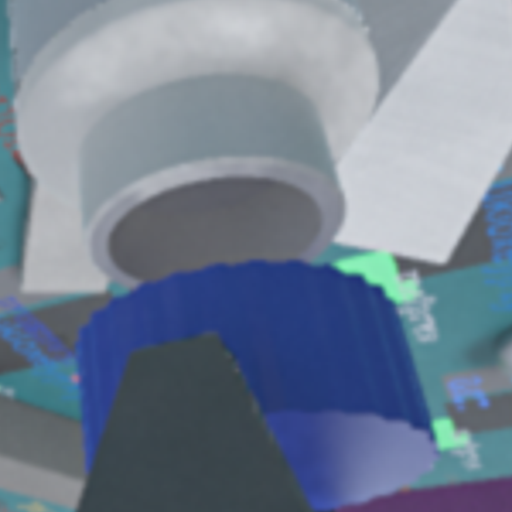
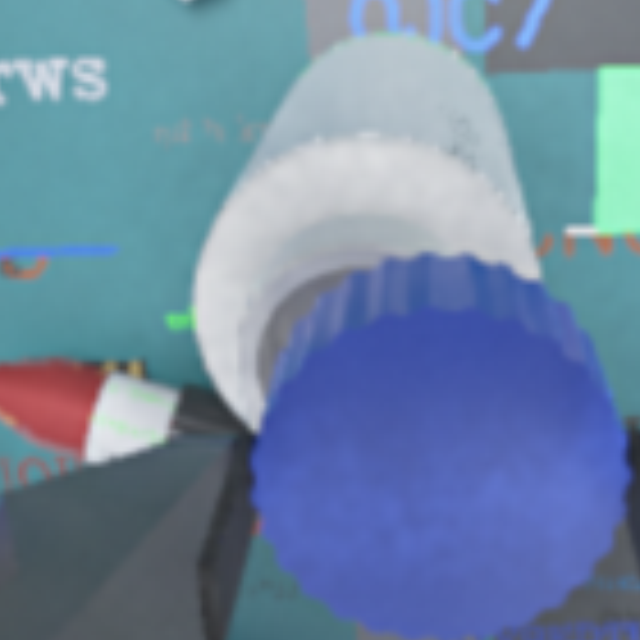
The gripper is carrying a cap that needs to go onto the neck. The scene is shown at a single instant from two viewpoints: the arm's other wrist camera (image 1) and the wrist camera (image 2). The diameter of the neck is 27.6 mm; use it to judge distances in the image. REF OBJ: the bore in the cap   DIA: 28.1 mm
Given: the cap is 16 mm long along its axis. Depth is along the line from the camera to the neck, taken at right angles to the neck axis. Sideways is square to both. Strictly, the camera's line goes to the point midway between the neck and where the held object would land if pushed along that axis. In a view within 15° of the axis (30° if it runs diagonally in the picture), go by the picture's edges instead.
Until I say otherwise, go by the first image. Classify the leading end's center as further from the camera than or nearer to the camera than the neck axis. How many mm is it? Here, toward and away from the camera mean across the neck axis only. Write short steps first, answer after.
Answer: The first image: leading end at [229, 337], neck at [211, 237]
The second image: leading end at [438, 414], neck at [361, 370]
Let g be the gap along the axis, d the offset away from the first image's camera, and s the offset to the right in the first image
s ≈ -0.2 mm
In the first image it looks 11.4 mm out along the axis: 0.85 g + 0.52 d = 11.4
In the second image it looks 8.2 mm across the axis (right is positive): 1.0 d + 0.01 s = 8.2
Solving: g = 8.4 mm, d = 8.2 mm
Answer: 8.2 mm further
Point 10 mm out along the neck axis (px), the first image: [227, 318]
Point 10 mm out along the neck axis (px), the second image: [356, 408]
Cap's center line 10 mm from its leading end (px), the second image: [439, 459]
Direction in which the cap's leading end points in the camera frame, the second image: [0.01, -0.48, 0.88]
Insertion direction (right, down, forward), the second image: [0.01, -0.48, 0.88]
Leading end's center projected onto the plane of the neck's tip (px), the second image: [437, 382]
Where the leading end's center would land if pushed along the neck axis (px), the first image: [217, 274]
